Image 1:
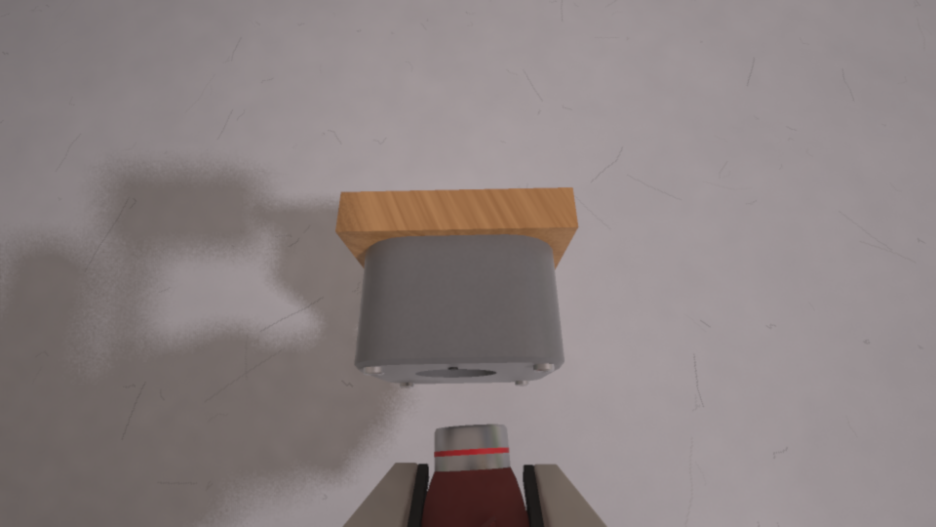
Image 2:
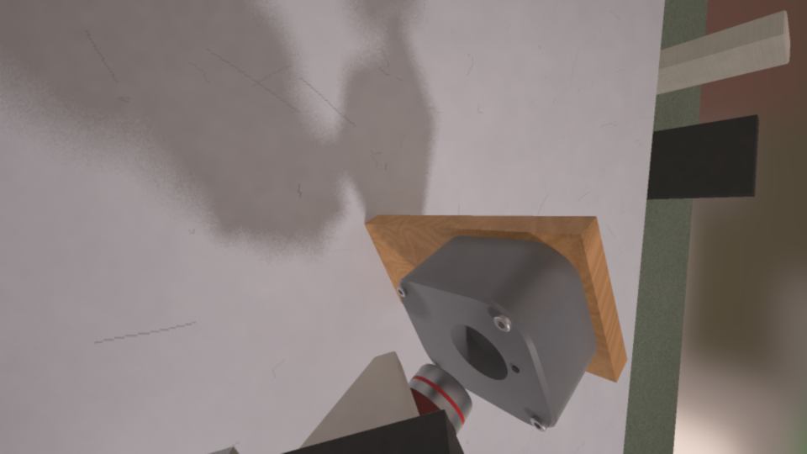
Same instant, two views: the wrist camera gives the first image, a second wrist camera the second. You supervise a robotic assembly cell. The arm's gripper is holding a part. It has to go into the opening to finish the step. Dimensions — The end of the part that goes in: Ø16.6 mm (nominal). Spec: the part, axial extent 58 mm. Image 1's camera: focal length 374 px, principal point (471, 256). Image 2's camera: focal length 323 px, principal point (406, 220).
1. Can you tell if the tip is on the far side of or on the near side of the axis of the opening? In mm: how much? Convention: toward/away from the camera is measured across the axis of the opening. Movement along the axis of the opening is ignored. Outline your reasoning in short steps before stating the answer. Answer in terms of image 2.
Image 2: tip at (446, 386), opening at (477, 351)
Image 1: tip at (470, 427), opening at (456, 373)
Let g be the gap along the axis, d the offset away from image 2's camera, and s the offset to the right in image 2
s ≈ -0.3 mm
In image 2 it looks 12.3 mm out along the axis: 0.9 g + 0.44 d = 12.3
In image 1 it looks 3.3 mm across the axis (right is positive): 0.78 d + 0.62 s = 3.3
Solving: g = 11.5 mm, d = 4.5 mm
Final answer: Far side, 4.5 mm

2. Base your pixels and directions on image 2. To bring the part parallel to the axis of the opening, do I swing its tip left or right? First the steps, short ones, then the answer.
Tip at (446, 386)
10 mm back along its center line: (424, 418)
If it were straight, that would be at (421, 415)
The difference has a component of 4.0 px right
At about 4.37 px/mm, that's 4.0 / 4.37 = 0.9 mm
Its back end leans asin(0.9 / 10) = 5° that way, so its tip points left
Final answer: Right
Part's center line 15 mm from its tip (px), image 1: (474, 506)
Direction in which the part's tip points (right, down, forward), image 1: [-0.05, -0.88, 0.47]
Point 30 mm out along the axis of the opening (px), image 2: (400, 442)
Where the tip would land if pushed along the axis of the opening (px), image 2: (471, 356)
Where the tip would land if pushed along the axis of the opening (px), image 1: (469, 374)

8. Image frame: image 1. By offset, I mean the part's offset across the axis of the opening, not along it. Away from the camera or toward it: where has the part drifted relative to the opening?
Away from it

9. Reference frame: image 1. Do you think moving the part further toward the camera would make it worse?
No

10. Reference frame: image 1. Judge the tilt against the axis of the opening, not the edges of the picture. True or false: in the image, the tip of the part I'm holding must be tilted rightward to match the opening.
True

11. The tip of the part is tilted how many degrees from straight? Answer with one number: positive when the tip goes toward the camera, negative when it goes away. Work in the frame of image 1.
-5°

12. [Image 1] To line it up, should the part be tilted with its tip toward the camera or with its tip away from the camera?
Tilt it 5° with its tip toward the camera.
